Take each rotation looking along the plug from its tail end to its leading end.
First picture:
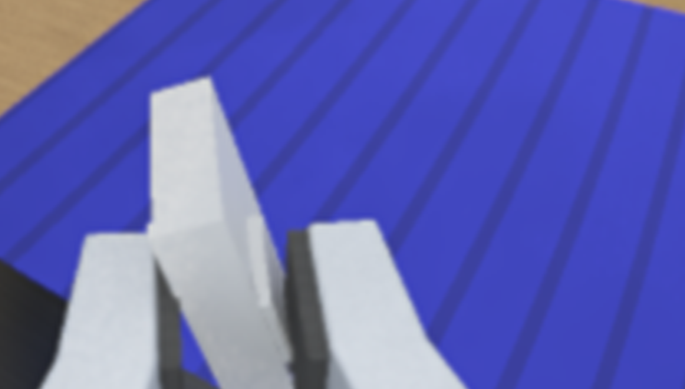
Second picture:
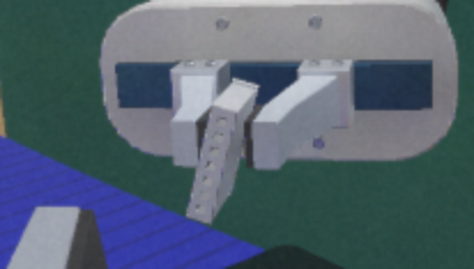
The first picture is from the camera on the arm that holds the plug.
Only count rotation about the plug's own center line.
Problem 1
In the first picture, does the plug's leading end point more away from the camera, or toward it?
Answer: Away
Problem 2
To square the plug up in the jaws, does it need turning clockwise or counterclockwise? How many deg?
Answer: Clockwise, 17°
